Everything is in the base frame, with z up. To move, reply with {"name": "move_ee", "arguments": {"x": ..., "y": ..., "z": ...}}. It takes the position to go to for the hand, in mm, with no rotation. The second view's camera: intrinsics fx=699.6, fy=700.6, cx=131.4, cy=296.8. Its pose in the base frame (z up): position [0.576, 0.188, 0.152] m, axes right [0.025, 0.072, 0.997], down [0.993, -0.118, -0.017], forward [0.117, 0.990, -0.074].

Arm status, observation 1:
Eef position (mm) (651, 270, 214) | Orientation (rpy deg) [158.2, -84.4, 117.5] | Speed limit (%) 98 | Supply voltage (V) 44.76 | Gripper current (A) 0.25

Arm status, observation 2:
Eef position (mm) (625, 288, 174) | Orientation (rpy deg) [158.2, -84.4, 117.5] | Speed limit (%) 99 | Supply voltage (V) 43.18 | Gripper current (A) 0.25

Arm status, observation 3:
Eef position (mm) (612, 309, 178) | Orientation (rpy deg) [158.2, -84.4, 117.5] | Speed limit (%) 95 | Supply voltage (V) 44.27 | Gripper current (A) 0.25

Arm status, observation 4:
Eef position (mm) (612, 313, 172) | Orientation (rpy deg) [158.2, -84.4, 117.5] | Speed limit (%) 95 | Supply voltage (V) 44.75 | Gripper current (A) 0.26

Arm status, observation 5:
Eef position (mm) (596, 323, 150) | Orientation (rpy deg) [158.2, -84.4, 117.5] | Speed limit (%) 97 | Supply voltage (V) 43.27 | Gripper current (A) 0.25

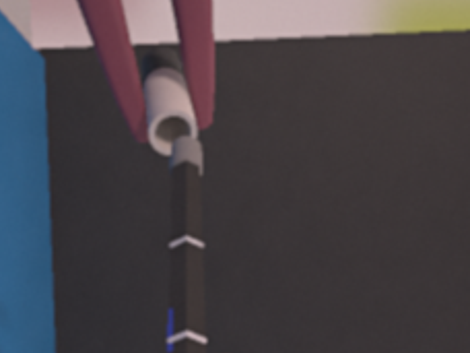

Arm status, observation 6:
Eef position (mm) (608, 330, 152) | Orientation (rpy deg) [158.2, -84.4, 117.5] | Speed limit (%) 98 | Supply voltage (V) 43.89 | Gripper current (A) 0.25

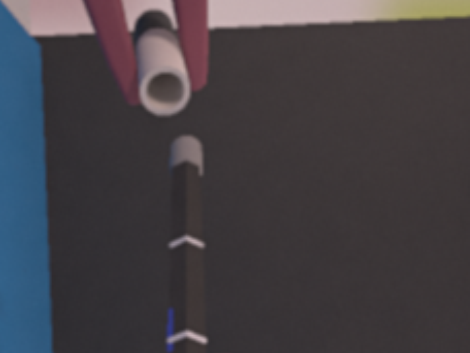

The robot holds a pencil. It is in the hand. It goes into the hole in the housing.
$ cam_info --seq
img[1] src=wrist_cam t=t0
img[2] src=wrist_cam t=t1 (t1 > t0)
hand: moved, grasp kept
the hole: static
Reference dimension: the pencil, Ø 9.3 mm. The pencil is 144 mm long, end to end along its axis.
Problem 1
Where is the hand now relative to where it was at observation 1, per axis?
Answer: (-43, 60, -62)
